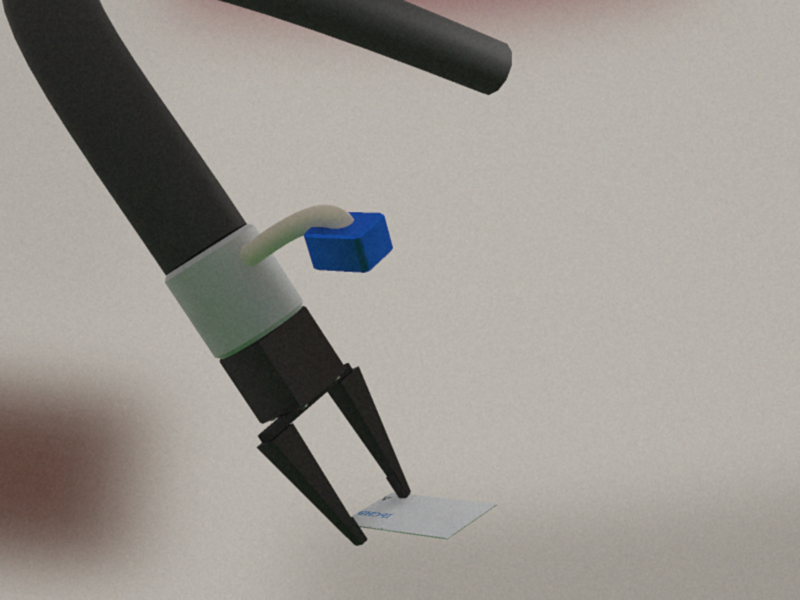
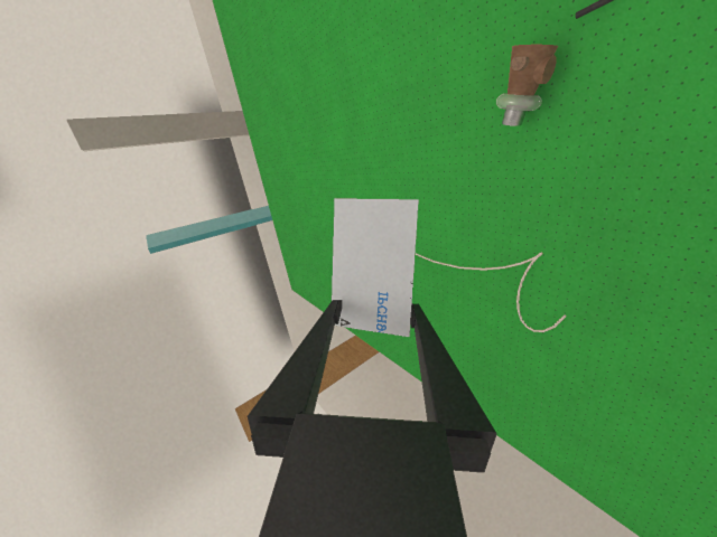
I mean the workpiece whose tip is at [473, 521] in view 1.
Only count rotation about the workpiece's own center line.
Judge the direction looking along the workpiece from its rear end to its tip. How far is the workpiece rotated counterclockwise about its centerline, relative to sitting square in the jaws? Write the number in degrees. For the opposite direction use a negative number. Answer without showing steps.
14
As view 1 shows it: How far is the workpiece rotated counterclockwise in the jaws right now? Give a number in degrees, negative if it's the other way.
-14
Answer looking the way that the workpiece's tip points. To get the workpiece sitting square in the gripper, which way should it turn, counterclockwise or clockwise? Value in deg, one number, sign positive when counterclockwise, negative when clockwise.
-14
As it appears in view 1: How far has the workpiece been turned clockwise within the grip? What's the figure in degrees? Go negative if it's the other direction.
14
